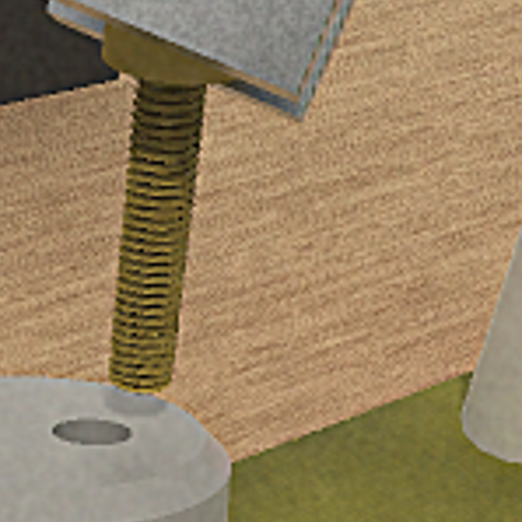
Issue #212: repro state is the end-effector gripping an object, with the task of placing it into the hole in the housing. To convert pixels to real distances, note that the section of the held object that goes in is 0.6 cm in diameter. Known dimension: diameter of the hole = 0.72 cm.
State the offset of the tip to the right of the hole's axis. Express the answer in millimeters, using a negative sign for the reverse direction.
4.0

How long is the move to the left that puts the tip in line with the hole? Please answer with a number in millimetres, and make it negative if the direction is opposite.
4.0

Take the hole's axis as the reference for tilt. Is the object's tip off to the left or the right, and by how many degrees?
The left, 2.4°

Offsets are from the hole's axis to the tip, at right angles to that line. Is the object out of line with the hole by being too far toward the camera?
No

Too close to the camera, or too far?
Too far.

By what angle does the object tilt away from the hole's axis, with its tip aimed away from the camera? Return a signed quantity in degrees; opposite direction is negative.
11.5

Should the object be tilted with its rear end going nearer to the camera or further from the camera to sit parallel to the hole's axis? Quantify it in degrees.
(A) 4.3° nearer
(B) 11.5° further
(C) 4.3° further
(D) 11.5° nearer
B

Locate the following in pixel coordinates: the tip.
[139, 379]

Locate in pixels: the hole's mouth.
[92, 431]

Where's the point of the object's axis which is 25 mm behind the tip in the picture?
[169, 101]

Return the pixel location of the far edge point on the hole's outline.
[93, 419]

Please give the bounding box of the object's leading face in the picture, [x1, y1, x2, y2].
[107, 364, 171, 394]

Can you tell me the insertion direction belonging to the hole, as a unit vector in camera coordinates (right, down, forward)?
[-0.04, 0.90, 0.43]

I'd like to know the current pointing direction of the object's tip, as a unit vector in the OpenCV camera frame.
[-0.07, 0.80, 0.60]

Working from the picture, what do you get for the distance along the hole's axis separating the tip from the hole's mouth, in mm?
4.1 mm

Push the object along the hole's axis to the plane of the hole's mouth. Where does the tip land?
[137, 422]

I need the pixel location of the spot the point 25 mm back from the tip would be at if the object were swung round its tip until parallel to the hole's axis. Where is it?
[156, 87]

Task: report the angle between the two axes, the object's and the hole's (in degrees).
11.7°
